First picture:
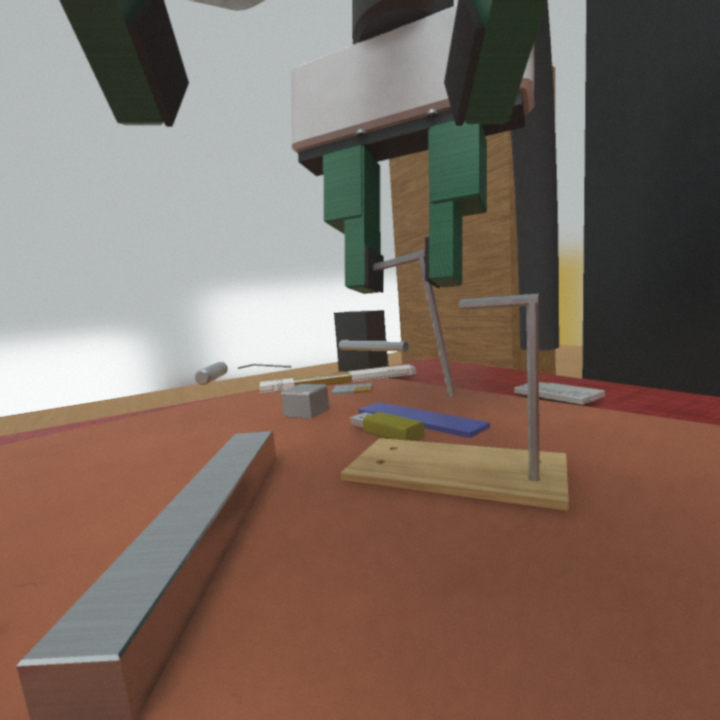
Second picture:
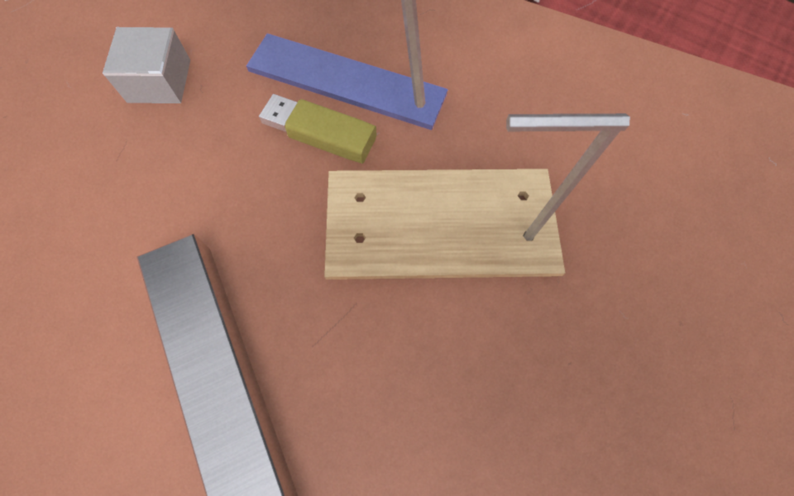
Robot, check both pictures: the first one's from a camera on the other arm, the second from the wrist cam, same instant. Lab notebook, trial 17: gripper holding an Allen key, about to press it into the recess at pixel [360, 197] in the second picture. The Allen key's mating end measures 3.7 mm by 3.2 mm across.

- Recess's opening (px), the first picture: [393, 448]
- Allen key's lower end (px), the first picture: [452, 396]
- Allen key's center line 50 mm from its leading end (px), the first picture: [430, 295]
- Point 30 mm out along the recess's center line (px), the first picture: [389, 385]
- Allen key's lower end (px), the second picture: [420, 104]
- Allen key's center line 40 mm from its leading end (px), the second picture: [410, 15]
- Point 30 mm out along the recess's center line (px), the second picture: [354, 151]
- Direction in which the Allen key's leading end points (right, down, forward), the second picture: [0.12, 0.26, 0.96]
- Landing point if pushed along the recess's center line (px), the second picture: [416, 136]
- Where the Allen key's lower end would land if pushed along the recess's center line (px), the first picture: [453, 433]
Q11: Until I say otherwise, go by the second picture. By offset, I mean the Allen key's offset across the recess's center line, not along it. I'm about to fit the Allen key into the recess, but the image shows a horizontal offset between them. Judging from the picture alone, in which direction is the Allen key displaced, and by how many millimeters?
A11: Right, 21.3 mm.
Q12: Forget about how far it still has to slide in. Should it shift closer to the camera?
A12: Yes
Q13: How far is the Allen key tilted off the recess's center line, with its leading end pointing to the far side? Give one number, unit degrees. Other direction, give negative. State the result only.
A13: +6
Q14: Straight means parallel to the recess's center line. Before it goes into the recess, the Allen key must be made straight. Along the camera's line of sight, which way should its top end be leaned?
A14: Away from the camera
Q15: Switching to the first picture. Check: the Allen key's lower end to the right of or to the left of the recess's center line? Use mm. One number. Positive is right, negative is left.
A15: +28.8
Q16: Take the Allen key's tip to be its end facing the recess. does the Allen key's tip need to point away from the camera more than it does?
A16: no
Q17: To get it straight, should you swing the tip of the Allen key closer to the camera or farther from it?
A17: closer
